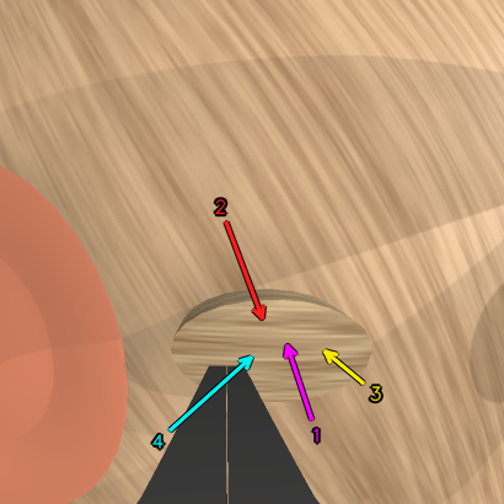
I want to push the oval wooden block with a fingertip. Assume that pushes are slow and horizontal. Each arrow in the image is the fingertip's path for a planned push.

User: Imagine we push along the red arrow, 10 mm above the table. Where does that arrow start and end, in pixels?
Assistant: From [226, 222] to [262, 317]

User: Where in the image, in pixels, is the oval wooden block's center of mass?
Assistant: [271, 343]

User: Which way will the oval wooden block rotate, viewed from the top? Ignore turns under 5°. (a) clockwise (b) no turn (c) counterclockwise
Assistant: b
